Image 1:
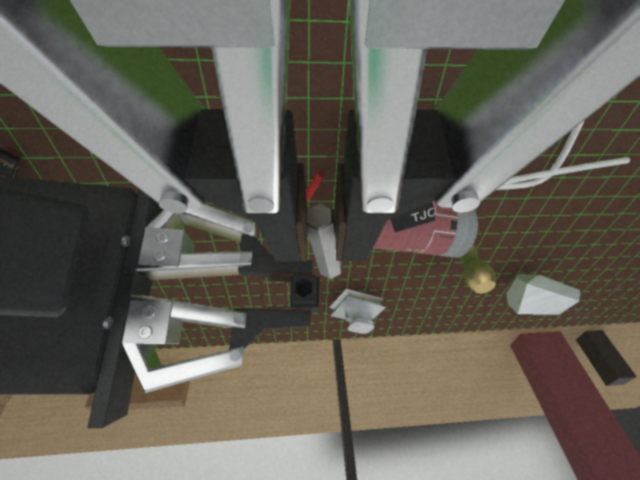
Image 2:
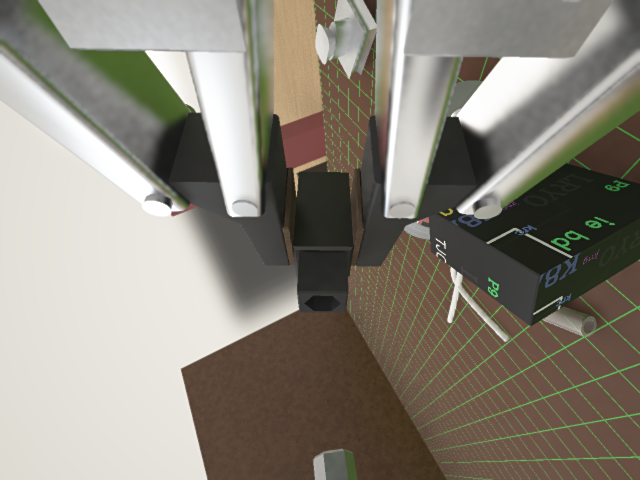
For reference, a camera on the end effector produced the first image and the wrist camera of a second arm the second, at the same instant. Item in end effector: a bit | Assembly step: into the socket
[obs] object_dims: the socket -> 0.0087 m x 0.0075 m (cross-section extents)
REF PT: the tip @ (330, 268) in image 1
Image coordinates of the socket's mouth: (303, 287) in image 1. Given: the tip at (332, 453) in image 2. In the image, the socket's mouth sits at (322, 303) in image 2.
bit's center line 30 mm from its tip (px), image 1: (322, 230)
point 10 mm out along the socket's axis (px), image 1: (301, 283)
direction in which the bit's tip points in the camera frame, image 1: [0.08, 0.43, 0.90]
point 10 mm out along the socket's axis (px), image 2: (322, 346)
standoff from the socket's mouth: 28.3 mm
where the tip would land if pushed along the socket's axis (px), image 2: (331, 324)
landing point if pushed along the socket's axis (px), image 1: (329, 282)

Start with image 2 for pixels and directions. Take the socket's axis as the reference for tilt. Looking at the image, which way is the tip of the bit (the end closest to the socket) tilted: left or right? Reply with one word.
left

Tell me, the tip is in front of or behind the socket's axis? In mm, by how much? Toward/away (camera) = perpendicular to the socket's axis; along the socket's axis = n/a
behind, 11.4 mm

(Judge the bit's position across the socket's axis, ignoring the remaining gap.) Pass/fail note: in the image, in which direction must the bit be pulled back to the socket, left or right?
Left

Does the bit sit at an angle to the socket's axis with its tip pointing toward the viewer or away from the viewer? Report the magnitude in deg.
away, 5.6°

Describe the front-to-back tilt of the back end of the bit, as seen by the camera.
Leaning toward the camera

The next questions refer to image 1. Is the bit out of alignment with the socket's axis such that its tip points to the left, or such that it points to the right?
right

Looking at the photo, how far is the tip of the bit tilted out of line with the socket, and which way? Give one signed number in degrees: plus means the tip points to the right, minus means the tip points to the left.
5.5°
